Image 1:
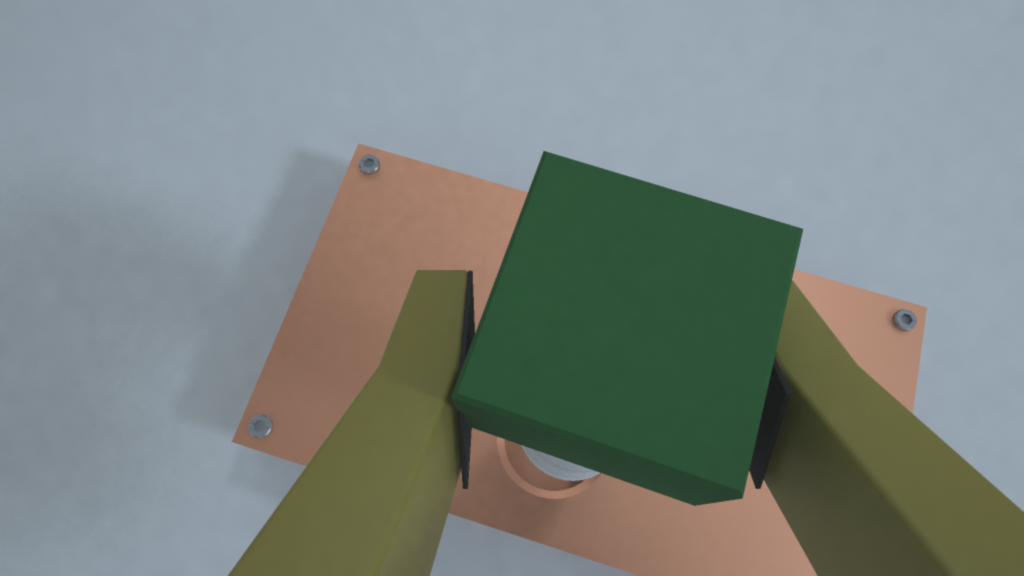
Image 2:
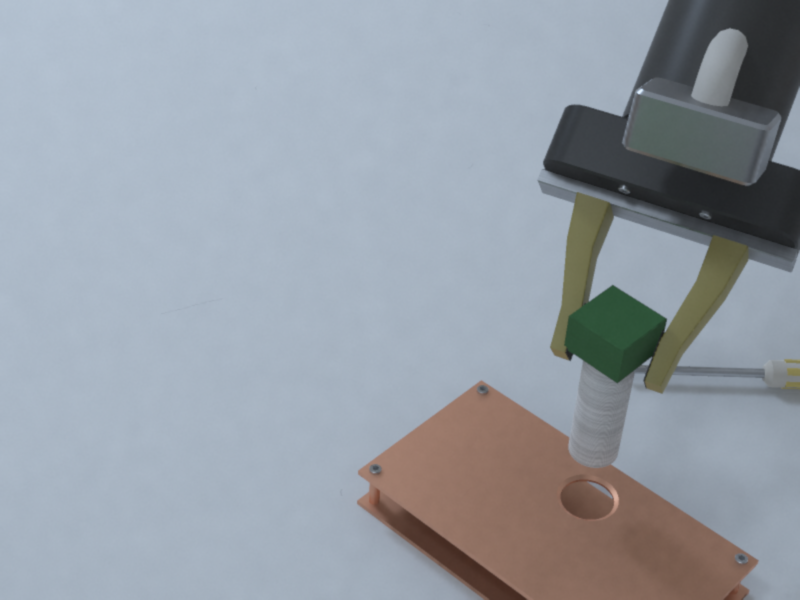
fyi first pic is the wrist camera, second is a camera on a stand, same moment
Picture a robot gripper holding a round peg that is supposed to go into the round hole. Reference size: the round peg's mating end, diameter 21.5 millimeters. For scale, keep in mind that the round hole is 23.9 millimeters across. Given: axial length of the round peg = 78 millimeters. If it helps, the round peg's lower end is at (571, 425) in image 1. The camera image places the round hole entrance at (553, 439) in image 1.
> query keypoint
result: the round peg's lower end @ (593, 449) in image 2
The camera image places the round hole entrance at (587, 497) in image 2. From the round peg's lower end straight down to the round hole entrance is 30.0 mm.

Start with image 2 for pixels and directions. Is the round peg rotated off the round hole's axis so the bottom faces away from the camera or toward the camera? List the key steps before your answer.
If it were straight, the round peg would be seen about 45° from end-on
It's seen about 43° from end-on
Its back end leans 45 - 43 = 2° toward the camera, so its bottom points away from the camera
=> away
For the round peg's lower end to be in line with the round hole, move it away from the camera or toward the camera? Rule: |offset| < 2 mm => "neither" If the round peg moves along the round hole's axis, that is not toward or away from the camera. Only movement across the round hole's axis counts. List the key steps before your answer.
Bottom at (593, 449), round hole at (587, 497)
Gap along the axis ≈ 30.0 mm
Pushed straight in, it lands at (584, 496)
Its miss has a component of 0.5 px away from the camera
Scale that way ≈ 1.65 px/mm
Offset = 0.5 / 1.65 = 0.3 mm
=> neither
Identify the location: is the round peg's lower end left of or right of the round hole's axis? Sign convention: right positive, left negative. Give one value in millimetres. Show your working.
Bottom at (593, 449), round hole at (587, 497)
Gap along the axis ≈ 30.0 mm
Pushed straight in, it lands at (584, 496)
Its miss has a component of 3.0 px left
Scale that way ≈ 2.28 px/mm
Offset = 3.0 / 2.28 = 1.3 mm
=> -1.3
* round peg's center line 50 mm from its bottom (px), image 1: (601, 371)
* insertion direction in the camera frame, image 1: [-0.01, 0.30, 0.95]
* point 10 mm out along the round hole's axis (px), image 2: (590, 481)
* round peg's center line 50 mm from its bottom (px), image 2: (608, 366)
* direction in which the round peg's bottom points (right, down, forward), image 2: [-0.04, 0.74, 0.67]
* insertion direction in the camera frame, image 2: [-0.04, 0.77, 0.64]
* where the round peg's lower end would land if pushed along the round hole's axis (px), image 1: (559, 439)
